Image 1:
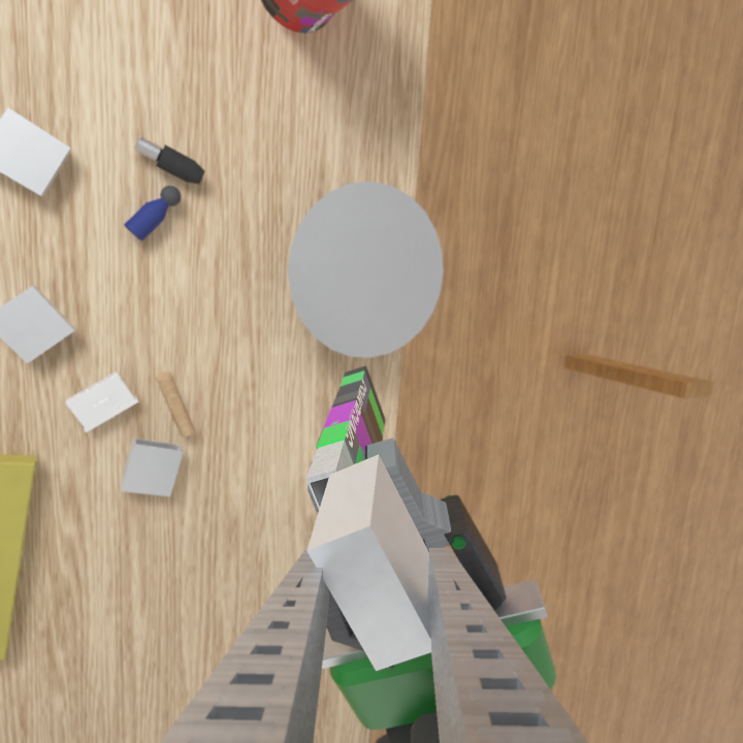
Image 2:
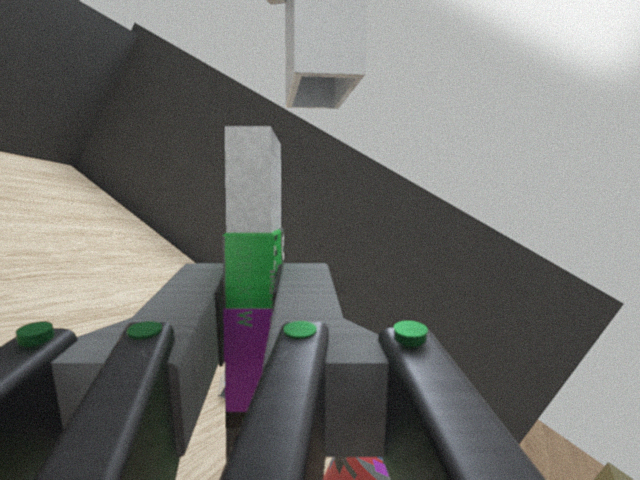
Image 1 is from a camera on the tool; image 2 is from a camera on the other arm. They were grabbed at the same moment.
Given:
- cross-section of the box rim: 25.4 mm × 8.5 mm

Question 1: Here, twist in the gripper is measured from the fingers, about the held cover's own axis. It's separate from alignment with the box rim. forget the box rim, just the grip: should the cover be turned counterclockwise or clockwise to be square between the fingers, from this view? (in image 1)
clockwise
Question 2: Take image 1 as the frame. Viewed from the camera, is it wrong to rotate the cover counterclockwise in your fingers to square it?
Yes
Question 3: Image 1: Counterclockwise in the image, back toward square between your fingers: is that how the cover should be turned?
No
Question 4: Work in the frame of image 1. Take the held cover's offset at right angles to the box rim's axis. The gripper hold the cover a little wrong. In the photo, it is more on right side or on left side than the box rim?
Right side
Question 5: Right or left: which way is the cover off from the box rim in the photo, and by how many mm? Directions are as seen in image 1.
Right, 11.2 mm
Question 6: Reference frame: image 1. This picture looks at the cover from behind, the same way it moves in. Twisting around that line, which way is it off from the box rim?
Counterclockwise.
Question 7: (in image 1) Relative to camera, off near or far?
Near
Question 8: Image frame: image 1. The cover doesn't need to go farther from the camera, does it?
Yes, it does.
